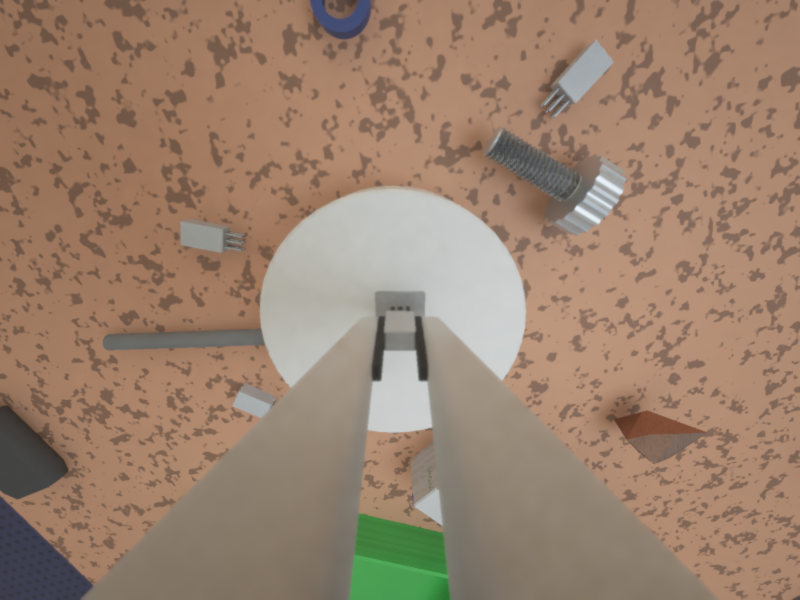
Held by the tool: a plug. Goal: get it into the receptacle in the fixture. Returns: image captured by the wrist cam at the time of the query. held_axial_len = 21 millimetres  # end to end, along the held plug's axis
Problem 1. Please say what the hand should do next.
It's lined up and straight, so guide it straight in.
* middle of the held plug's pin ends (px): [400, 312]
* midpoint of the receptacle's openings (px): [400, 312]
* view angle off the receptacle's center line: 23 degrees
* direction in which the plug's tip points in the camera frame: [0.00, -0.35, 0.94]
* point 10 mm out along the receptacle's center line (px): [400, 324]
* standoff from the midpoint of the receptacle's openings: 0 mm
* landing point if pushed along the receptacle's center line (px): [400, 311]
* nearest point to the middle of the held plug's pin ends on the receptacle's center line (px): [400, 312]
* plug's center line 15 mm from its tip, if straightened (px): [400, 332]
